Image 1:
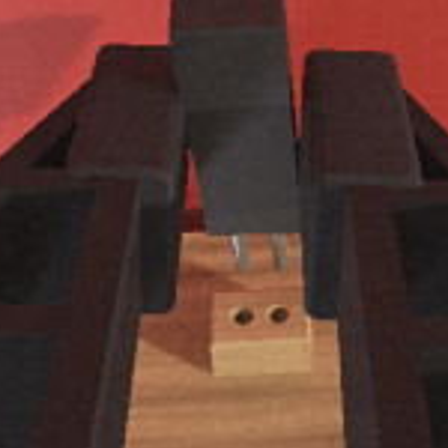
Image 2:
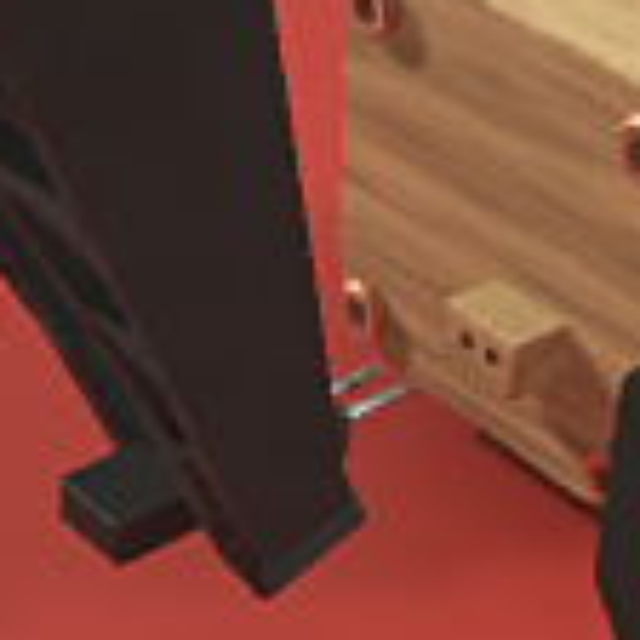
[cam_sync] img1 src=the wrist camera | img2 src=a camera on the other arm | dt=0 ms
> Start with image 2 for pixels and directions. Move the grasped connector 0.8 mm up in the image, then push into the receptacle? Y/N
No. That move goes the wrong way. Swing the grasped connector's tail end 2.4° away from the camera, pivoting on its leading end. Twist it 3.8° counterclockwise, as seen from its tail end. Shift the grasped connector 0.8 mm down in the image. Then push it straight in.
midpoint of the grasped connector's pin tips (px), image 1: (262, 265)
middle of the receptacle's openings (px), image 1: (260, 314)
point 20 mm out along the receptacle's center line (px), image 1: (254, 198)
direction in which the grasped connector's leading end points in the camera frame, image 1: [0.10, 0.56, 0.82]
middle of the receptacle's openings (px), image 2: (478, 351)
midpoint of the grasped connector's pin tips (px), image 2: (392, 378)
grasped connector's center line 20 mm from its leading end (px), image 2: (221, 459)
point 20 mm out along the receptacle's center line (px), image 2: (309, 423)
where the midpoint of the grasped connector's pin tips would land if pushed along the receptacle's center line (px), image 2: (476, 343)
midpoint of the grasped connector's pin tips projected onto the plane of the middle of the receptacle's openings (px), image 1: (264, 320)

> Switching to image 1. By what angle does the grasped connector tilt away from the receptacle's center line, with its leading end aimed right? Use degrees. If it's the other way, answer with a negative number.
3.0

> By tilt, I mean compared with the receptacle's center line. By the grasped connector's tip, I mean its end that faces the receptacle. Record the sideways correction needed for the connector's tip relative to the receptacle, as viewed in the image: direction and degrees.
Left, 3.0°
